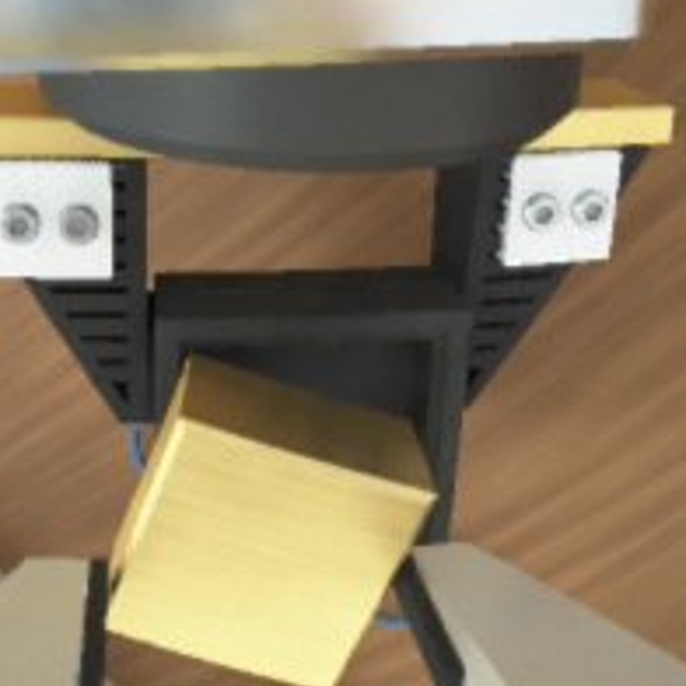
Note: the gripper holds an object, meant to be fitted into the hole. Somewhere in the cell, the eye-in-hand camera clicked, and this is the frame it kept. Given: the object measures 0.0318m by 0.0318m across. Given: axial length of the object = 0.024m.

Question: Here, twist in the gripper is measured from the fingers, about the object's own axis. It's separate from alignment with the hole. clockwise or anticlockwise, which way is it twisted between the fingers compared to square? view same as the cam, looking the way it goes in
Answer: clockwise

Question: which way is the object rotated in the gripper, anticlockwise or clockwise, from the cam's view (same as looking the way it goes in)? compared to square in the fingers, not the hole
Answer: clockwise

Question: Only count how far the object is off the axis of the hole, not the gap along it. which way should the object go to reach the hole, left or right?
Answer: right

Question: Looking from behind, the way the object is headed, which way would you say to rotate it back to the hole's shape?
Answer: Counterclockwise.

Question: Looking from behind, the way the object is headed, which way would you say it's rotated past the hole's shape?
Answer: Clockwise.

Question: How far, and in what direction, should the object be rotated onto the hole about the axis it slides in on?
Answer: 19 degrees counterclockwise

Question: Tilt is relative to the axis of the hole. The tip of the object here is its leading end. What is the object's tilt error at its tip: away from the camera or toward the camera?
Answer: The tip is off by 2° away from the camera.

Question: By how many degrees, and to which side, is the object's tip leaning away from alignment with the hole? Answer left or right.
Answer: 6 degrees, right

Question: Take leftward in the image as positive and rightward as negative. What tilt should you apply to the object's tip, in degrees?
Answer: 6°

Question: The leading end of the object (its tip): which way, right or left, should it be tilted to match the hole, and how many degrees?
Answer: Left, 6°
